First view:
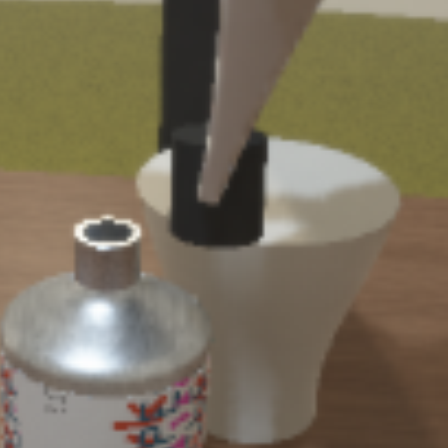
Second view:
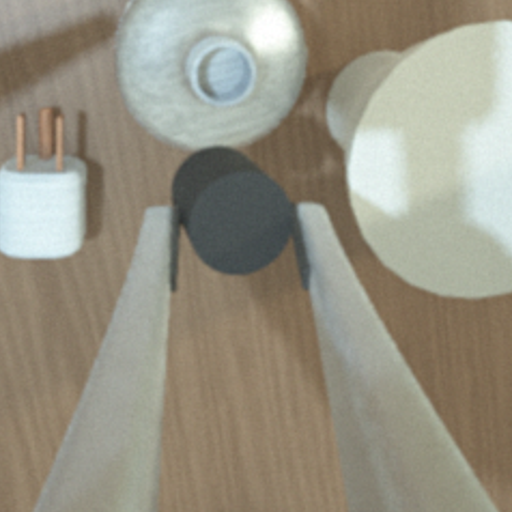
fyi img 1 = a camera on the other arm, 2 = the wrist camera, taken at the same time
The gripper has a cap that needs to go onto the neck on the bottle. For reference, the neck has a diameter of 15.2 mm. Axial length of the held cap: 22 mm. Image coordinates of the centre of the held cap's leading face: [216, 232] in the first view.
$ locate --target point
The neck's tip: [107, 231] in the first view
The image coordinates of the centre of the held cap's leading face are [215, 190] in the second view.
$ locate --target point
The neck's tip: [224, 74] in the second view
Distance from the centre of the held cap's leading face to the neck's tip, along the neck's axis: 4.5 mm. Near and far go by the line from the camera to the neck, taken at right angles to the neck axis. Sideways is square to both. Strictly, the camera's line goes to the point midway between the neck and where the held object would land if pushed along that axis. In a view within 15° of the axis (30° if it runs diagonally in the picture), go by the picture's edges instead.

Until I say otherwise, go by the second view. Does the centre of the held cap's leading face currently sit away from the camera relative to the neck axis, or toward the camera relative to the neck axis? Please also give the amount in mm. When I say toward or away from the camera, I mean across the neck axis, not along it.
Away, 21.6 mm
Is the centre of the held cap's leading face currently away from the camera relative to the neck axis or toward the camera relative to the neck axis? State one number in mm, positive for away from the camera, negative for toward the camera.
21.6
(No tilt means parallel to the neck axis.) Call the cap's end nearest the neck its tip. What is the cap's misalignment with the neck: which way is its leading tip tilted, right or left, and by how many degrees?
Left, 7 degrees
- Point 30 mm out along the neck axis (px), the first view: [108, 106]
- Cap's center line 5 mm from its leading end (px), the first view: [217, 210]
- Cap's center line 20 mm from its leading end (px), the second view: [239, 221]
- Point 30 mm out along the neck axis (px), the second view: [246, 101]
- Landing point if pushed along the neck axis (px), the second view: [213, 183]
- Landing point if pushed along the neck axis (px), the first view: [215, 251]
